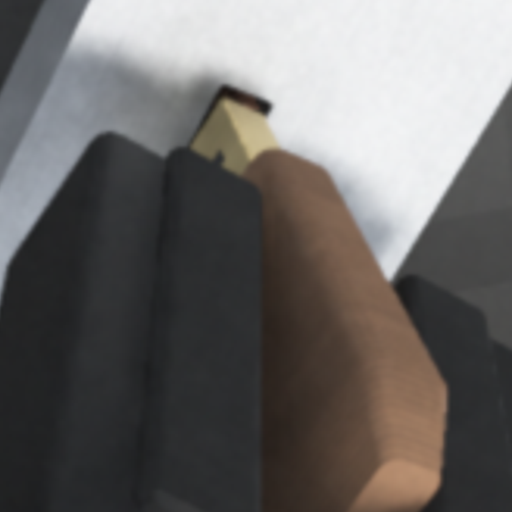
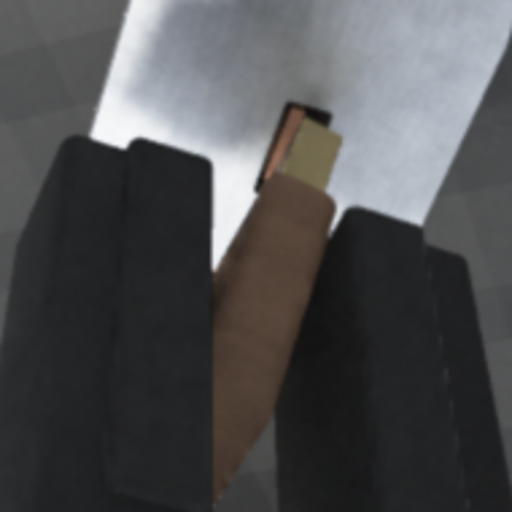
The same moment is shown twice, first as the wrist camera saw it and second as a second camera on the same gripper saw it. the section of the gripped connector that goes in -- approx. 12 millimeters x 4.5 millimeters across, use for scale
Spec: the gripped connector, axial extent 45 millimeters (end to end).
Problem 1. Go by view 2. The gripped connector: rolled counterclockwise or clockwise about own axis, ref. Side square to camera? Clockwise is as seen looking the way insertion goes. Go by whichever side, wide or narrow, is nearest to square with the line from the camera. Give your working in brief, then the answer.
Across its tip, its midline runs from (280, 156) to (320, 176)
Square to the camera, that would run from (279, 158) to (321, 174)
So it's rolled about 8° clockwise
Answer: Clockwise
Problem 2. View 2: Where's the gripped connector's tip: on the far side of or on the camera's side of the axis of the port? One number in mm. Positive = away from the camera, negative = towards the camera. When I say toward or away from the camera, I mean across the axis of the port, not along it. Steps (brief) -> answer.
View 2: tip at (300, 166), port at (292, 153)
View 1: tip at (206, 162), port at (216, 152)
Let g be the gap along the axis, d the offset away from view 2's camera, and s the offset to the right in view 2
s ≈ 1.0 mm
In view 2 it looks 1.2 mm out along the axis: 0.6 g + 0.8 d = 1.2
In view 1 it looks 0.7 mm out along the axis: 0.5 g - 0.82 d - 0.28 s = 0.7
Solving: g = 2.0 mm, d = 0.0 mm
Answer: 0.0
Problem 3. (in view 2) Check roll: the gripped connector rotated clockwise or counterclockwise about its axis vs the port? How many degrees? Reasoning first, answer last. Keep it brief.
Across its tip, its midline runs from (280, 156) to (320, 176)
Matched to the port, that would run from (279, 158) to (321, 174)
So it's rolled about 6° clockwise
Answer: Clockwise, 6 degrees
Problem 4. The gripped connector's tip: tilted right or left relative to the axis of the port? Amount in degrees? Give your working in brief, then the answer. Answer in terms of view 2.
Tip at (300, 166)
30 mm back along its center line: (225, 373)
If it were straight, that would be at (283, 380)
The difference has a component of 59.0 px left
At about 11.68 px/mm, that's 59.0 / 11.68 = 5.1 mm
Its tail end leans asin(5.1 / 30) = 10° that way, so its tip points right
Answer: Right, 10 degrees
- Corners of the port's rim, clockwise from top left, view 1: (221, 82), (275, 103), (211, 219), (158, 199)
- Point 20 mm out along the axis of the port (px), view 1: (234, 284)
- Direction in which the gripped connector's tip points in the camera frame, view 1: [-0.24, -0.48, 0.85]
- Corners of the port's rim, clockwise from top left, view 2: (286, 99), (334, 113), (297, 205), (251, 192)
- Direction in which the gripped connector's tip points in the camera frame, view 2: [0.24, -0.56, 0.79]
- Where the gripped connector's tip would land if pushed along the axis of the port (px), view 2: (301, 154)
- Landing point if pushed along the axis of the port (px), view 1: (205, 150)
